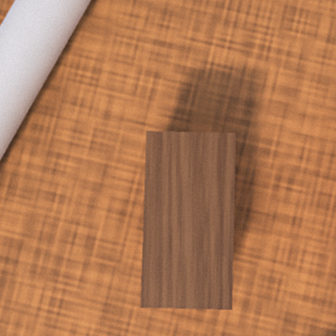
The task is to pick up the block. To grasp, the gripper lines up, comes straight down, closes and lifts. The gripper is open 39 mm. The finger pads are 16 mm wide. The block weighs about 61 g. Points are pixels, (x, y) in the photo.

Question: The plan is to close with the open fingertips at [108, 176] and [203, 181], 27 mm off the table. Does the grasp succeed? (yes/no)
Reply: no
